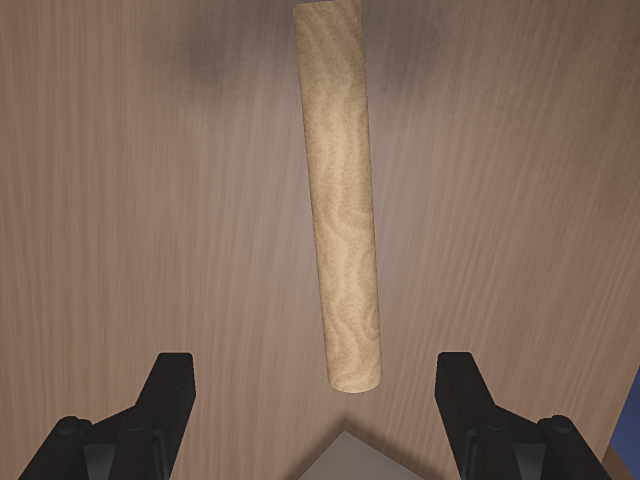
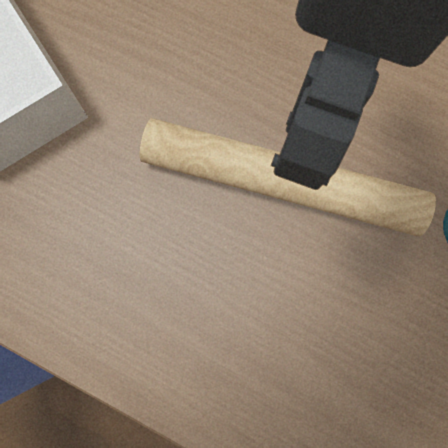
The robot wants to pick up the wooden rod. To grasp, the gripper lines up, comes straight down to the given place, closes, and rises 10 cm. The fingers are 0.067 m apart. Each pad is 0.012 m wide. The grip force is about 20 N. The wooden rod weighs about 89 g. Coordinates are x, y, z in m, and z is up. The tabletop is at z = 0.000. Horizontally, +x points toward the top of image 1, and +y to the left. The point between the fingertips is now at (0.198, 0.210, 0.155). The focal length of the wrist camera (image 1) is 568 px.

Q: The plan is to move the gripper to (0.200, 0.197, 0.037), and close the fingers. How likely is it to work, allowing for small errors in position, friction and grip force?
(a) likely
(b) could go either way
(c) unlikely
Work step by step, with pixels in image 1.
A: Open fingertips: (270, 225) and (413, 225)
Their height above the table: 0.037 m
Way in: clear.
Between the pads: nothing. They close 0.006 m short of it.
Answer: c

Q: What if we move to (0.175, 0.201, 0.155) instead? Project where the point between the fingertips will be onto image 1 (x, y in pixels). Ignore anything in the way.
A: (347, 441)

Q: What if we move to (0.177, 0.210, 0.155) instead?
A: (313, 434)
